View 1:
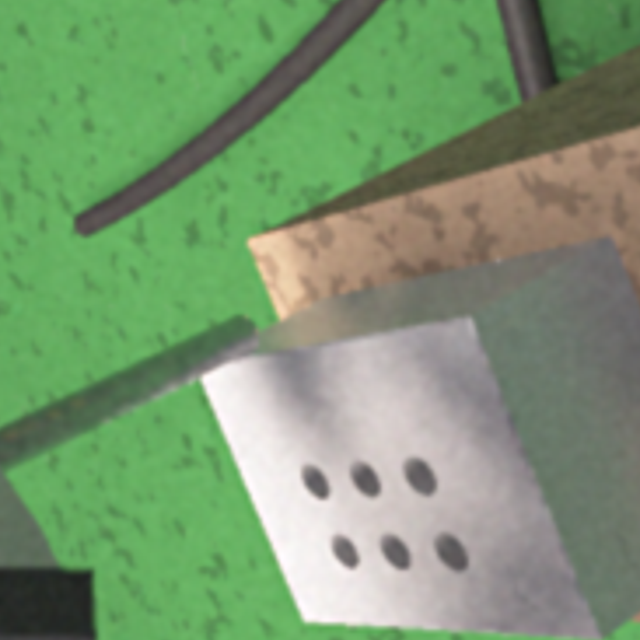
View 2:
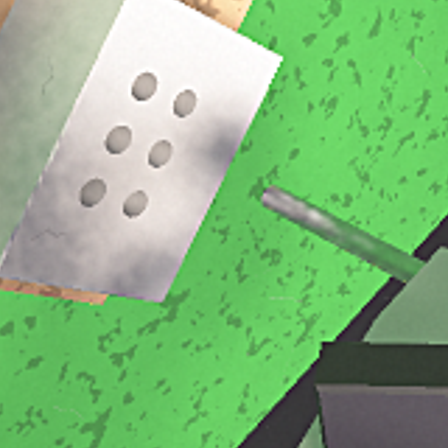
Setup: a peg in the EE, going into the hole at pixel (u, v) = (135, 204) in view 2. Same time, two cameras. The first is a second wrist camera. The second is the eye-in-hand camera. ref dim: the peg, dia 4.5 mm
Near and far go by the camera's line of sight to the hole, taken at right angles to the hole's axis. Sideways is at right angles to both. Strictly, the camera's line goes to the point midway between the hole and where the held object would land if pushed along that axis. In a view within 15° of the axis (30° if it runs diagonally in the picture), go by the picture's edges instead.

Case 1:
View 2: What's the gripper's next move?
Move the peg 12.9 mm down in the image and 19.4 mm toward the camera. Then slide it straight in.
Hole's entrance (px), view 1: [419, 476]
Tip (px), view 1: [250, 330]
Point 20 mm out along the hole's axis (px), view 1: [286, 559]
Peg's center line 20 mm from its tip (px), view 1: [106, 399]
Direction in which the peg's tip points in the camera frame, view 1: [0.83, -0.38, 0.41]
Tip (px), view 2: [267, 194]
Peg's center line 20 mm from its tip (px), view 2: [352, 239]
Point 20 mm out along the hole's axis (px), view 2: [218, 256]
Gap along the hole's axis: 6.4 mm
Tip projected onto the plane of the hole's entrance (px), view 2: [243, 180]
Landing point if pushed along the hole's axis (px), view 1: [292, 308]
